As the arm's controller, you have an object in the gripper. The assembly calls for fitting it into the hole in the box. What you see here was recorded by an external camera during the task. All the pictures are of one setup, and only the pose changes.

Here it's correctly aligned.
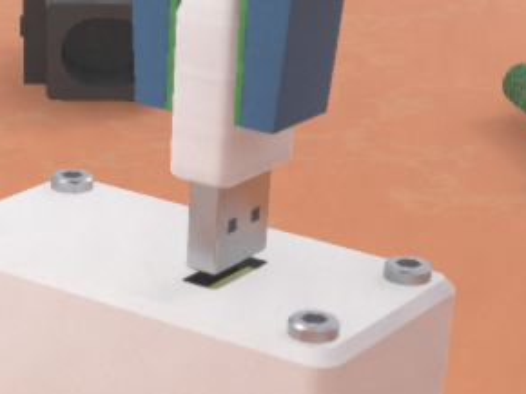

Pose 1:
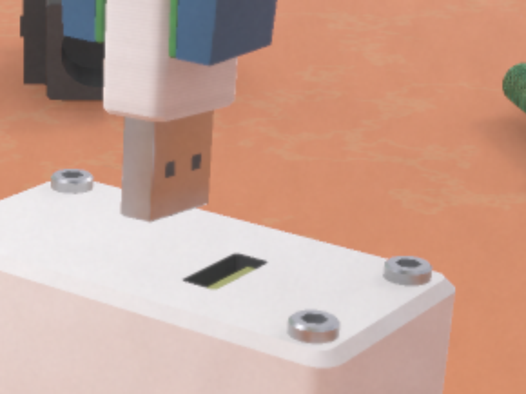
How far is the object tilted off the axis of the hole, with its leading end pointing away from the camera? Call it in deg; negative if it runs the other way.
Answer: -5

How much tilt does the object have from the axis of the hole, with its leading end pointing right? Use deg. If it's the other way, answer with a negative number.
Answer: 0

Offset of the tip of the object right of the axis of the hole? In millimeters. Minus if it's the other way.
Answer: -7.7
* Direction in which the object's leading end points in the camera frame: [-0.03, 0.93, 0.37]

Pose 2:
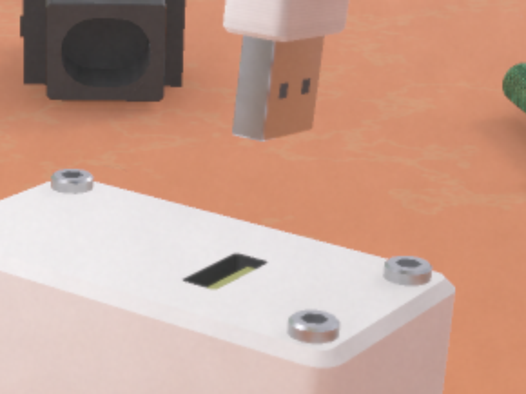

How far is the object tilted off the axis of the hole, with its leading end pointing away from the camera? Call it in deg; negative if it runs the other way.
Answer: -5

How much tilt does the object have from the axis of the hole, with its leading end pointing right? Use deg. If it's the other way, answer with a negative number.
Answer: -3

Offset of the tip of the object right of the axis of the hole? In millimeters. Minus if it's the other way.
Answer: 4.7
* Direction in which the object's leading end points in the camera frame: [-0.09, 0.92, 0.37]

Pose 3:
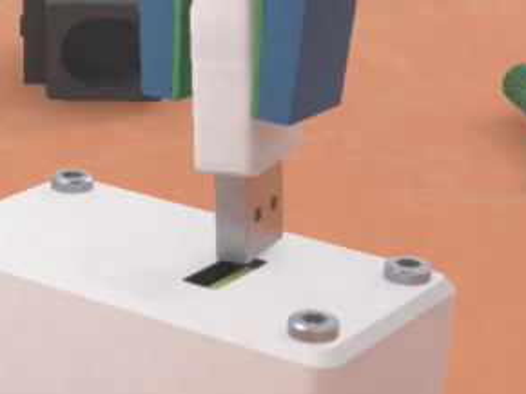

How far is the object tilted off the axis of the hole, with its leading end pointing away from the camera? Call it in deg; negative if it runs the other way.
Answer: -2

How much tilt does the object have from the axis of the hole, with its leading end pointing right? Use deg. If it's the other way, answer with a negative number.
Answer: 4

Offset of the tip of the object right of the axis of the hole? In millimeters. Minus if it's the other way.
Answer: 3.0
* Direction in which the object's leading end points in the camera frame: [0.05, 0.91, 0.41]

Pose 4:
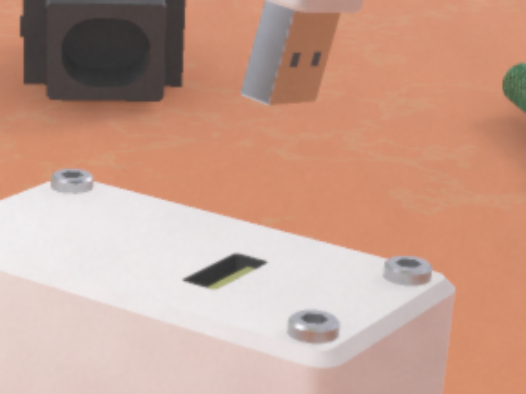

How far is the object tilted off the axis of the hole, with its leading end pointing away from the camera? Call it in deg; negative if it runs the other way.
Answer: -5

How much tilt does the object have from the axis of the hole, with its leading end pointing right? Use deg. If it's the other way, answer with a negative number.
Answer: -12

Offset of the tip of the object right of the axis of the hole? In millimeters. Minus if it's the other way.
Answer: 5.2
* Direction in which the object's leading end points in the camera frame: [-0.23, 0.89, 0.38]
